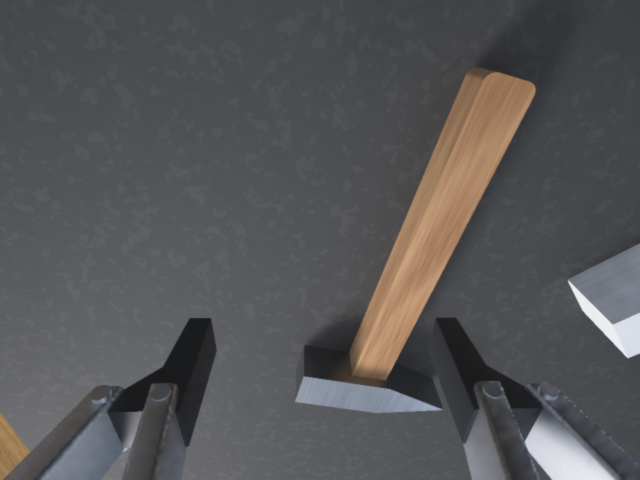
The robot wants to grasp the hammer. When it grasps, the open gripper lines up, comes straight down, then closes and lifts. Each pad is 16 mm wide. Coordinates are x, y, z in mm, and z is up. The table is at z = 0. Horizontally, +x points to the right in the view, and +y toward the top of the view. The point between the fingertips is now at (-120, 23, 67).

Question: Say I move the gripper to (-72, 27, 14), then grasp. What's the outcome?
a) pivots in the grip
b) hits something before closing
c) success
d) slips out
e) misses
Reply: a

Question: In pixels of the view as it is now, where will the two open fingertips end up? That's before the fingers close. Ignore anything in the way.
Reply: (342, 243) and (501, 244)

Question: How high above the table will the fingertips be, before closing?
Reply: 14 mm

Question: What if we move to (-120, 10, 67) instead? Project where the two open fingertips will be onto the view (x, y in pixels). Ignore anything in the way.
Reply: (219, 361) and (425, 360)

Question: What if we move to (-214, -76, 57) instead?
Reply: (59, 466) and (210, 464)

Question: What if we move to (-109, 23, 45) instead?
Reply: (255, 293) and (443, 293)
